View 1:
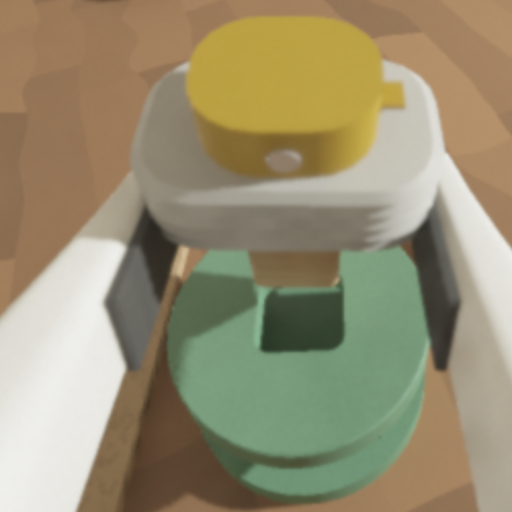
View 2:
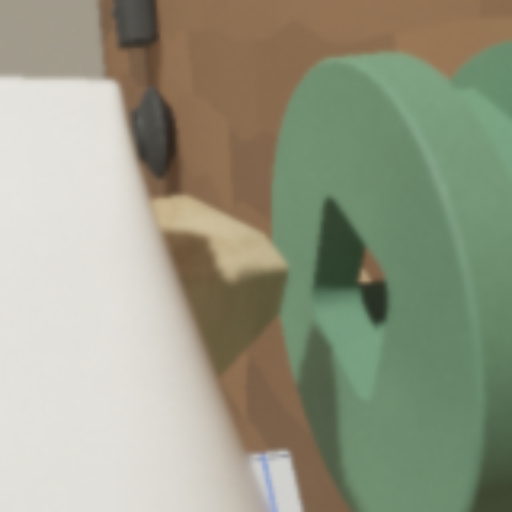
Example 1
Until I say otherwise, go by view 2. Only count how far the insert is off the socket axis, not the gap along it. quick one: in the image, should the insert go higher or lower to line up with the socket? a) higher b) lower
b
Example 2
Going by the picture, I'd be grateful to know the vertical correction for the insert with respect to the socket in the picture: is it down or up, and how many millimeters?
Down, 3.9 mm
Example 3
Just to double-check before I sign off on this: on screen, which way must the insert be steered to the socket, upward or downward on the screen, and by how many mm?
Downward, 3.9 mm
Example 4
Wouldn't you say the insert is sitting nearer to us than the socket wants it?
No
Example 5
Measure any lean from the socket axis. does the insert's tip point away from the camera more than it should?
yes
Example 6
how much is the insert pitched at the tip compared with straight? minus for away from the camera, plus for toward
-9.9°
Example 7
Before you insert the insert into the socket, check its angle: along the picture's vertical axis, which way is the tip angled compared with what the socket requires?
Up
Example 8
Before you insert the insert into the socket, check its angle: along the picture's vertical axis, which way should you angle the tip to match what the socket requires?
Down
